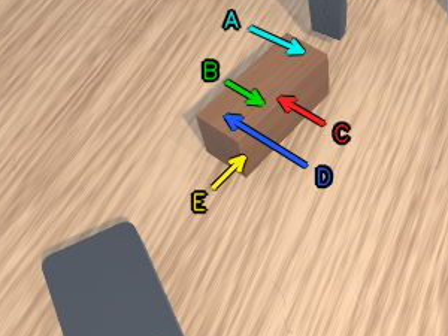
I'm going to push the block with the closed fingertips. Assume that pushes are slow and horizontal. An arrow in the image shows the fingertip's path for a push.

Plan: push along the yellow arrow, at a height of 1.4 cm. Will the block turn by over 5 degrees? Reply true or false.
false
